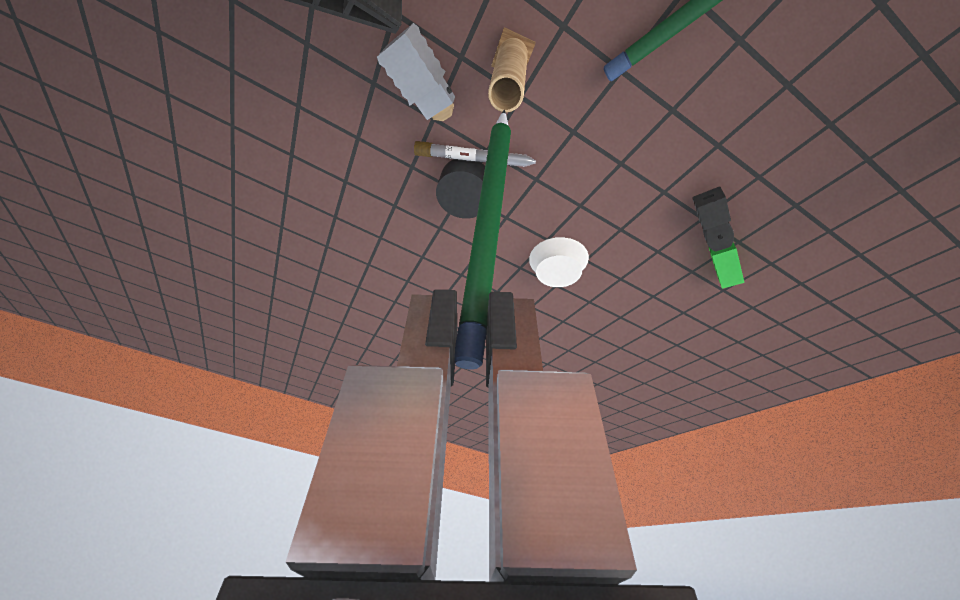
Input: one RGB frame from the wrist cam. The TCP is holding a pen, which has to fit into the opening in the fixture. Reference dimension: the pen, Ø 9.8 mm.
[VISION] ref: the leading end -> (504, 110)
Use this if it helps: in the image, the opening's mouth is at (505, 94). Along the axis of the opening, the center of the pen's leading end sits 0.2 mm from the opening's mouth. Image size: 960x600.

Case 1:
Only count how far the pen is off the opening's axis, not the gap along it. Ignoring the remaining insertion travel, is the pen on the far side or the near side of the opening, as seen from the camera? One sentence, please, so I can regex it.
It is on the far side.
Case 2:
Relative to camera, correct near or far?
Near
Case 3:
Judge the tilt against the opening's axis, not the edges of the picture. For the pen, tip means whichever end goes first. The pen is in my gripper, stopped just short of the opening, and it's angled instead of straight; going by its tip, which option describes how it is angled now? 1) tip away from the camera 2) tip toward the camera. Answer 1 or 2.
2
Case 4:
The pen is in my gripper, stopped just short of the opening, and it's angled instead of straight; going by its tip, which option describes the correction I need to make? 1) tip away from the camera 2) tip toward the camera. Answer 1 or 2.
1
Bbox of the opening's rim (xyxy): [491, 77, 520, 109]
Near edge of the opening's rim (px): (508, 77)
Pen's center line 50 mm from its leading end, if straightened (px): (495, 161)
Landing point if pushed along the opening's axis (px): (504, 110)
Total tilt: 9°
